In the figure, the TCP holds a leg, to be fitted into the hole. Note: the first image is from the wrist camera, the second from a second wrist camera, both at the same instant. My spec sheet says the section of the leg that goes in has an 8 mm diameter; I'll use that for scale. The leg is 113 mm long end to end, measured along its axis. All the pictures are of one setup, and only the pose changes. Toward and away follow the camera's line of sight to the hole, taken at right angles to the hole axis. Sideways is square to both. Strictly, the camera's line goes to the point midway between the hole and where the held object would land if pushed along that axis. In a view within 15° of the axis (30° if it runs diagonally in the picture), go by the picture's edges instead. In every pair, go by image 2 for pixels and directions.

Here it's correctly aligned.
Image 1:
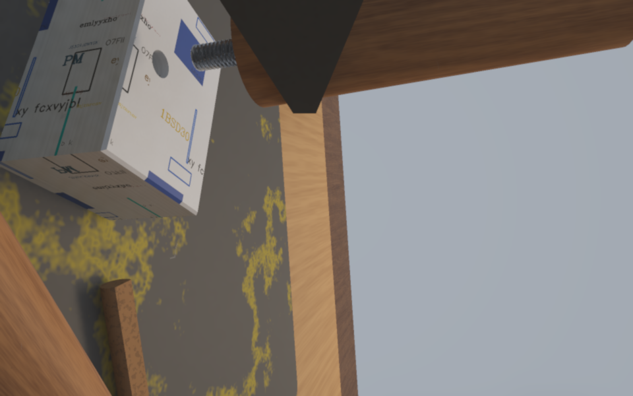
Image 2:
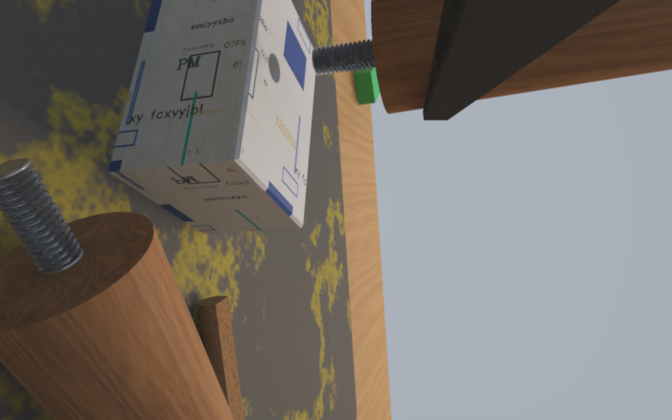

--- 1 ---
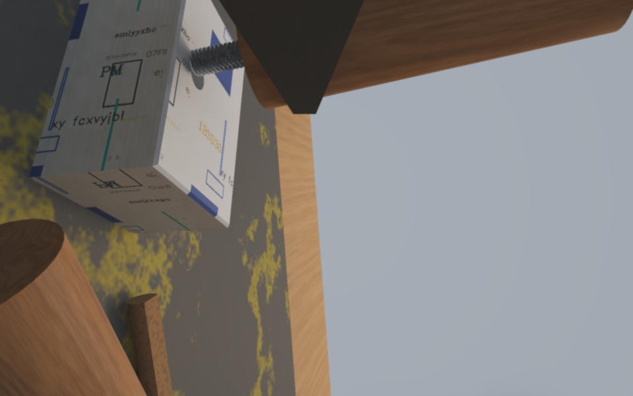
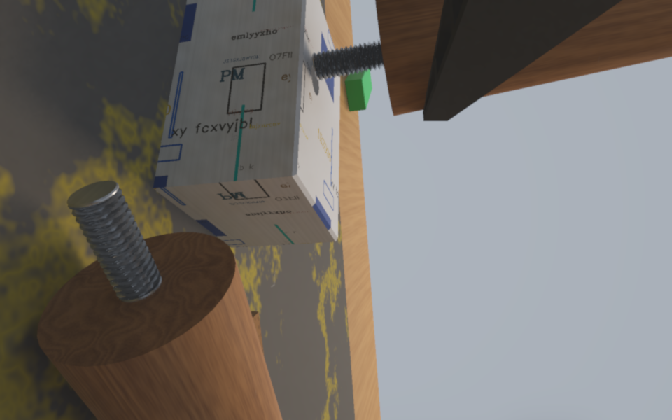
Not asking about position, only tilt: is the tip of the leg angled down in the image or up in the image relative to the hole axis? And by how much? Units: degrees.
down, 3 degrees
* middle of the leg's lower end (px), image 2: (315, 67)
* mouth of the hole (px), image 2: (315, 80)
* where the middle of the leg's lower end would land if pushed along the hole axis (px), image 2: (311, 67)
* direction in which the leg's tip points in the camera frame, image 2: [-0.97, 0.13, 0.19]
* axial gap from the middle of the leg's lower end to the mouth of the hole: 0.0012 m

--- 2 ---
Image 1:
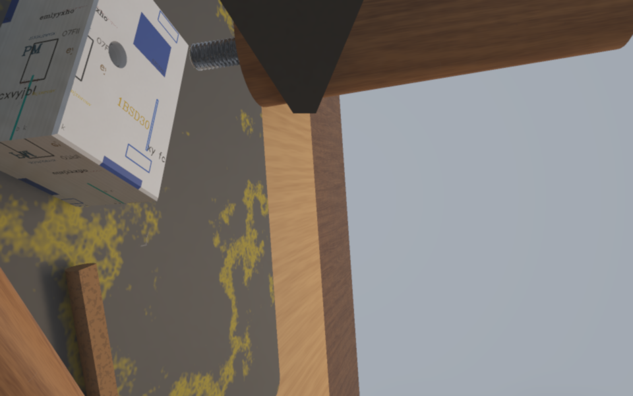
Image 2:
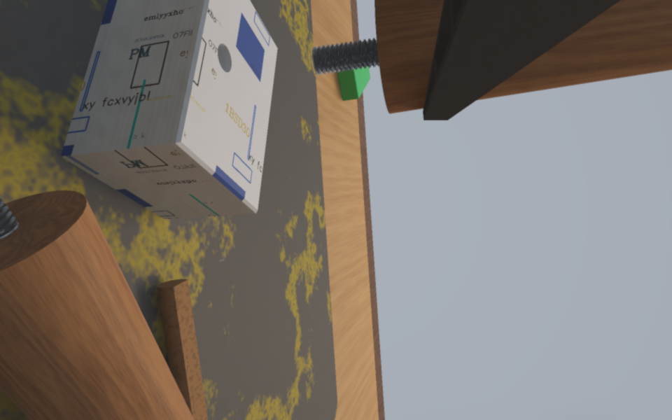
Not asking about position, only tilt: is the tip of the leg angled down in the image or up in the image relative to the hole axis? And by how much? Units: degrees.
up, 1 degree
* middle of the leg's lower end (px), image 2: (315, 61)
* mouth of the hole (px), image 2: (224, 58)
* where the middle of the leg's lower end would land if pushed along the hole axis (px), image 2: (221, 75)
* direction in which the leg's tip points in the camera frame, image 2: [-0.97, 0.07, 0.22]
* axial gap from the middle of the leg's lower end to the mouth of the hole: 0.0298 m

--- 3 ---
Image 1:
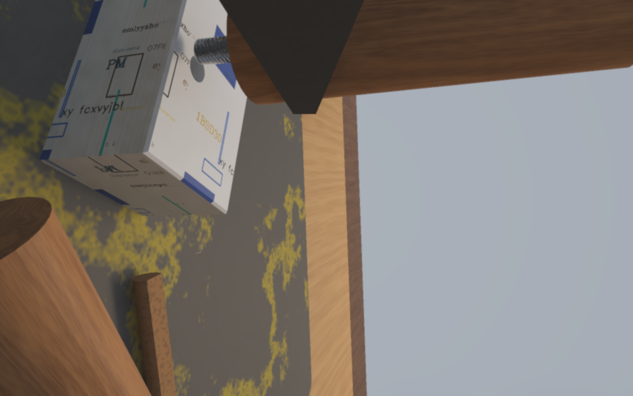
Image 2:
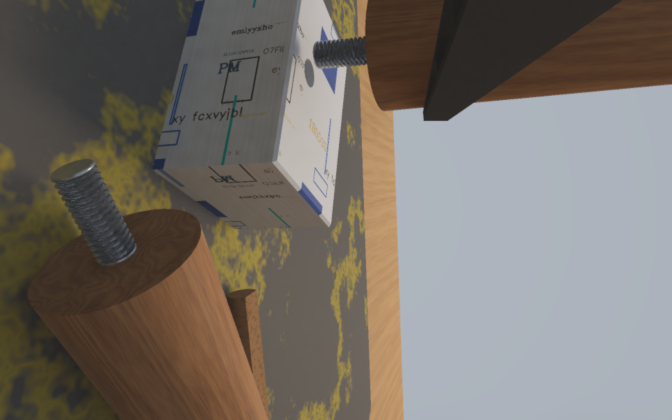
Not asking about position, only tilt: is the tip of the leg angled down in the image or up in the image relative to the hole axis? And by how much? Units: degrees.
up, 2 degrees
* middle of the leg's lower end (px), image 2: (317, 55)
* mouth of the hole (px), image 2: (309, 73)
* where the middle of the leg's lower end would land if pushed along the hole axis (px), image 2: (302, 57)
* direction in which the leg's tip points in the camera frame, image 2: [-0.94, -0.02, 0.35]
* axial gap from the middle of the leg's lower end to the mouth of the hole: 0.0047 m
